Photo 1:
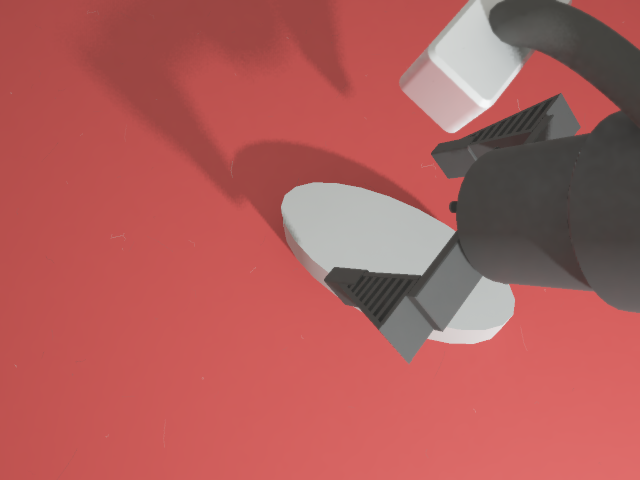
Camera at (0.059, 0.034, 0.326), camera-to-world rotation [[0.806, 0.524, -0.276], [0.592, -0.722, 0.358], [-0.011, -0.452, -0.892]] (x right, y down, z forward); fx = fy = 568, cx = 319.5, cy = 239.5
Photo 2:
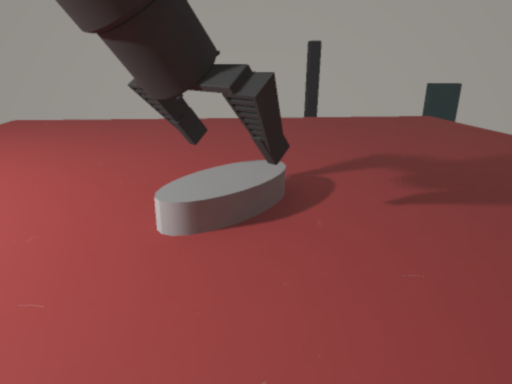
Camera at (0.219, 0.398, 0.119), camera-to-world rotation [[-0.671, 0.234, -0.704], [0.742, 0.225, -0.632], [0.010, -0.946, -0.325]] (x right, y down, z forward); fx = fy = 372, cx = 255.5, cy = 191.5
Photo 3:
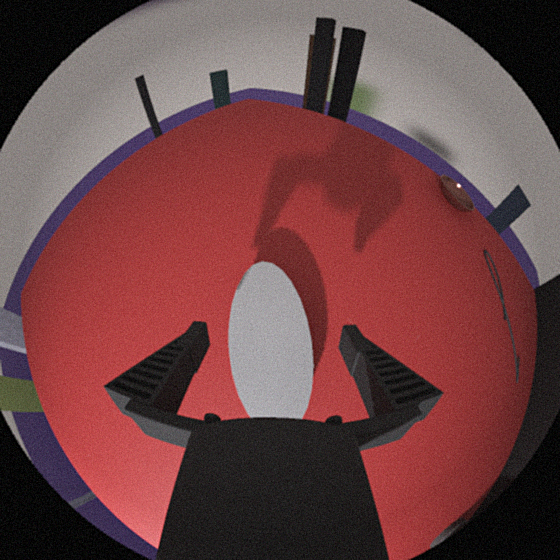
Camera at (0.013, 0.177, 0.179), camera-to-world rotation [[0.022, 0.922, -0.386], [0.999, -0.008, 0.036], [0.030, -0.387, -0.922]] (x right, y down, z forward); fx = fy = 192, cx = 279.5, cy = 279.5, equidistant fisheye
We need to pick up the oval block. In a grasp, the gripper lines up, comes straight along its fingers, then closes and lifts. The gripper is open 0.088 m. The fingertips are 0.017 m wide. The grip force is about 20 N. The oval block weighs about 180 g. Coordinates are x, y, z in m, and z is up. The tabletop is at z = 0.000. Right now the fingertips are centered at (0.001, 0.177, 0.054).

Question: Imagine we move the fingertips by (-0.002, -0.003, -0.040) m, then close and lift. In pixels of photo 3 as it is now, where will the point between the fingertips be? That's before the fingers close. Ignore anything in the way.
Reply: (270, 339)

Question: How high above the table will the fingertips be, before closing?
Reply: 0.014 m

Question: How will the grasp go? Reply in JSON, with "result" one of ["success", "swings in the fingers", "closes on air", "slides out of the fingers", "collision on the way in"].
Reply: {"result": "success"}
